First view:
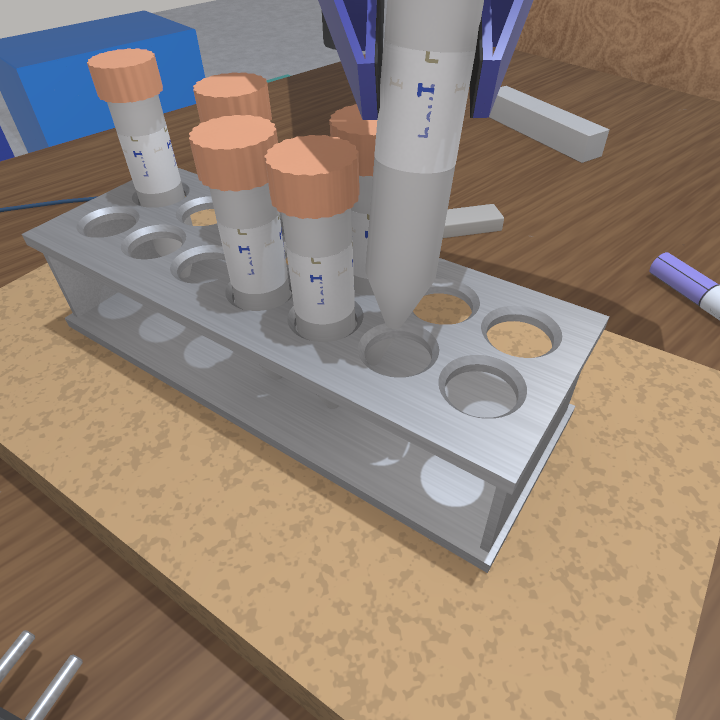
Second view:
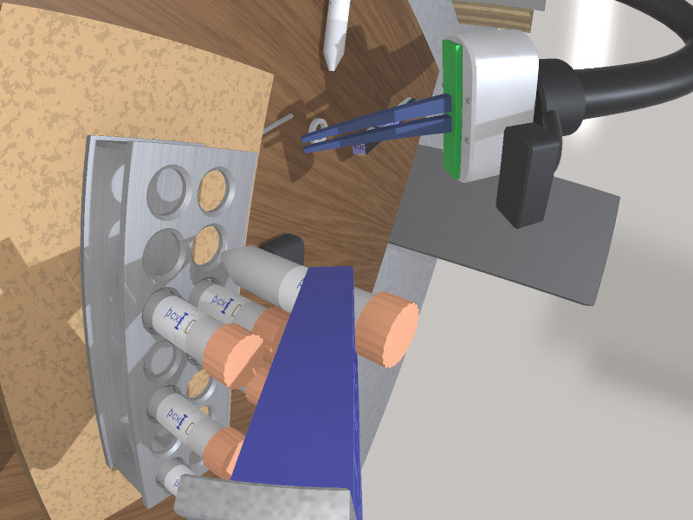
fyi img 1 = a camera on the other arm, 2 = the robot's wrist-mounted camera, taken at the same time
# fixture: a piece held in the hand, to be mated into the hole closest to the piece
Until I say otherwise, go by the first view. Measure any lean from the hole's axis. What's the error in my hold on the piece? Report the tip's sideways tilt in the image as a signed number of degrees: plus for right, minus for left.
-5°
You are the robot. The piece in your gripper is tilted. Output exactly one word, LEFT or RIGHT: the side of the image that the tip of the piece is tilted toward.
LEFT
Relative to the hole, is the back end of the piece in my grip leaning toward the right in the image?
Yes
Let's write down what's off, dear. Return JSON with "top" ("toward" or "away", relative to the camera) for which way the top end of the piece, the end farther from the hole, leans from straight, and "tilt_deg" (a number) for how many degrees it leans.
{"top": "away", "tilt_deg": 6}
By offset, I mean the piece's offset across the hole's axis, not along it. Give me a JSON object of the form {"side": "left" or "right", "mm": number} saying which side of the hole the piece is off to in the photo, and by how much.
{"side": "left", "mm": 1.6}
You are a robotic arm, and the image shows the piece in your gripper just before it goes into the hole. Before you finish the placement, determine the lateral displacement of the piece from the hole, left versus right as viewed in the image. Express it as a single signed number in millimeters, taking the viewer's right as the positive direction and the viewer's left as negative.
-1.6 mm
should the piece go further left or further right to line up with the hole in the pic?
further right
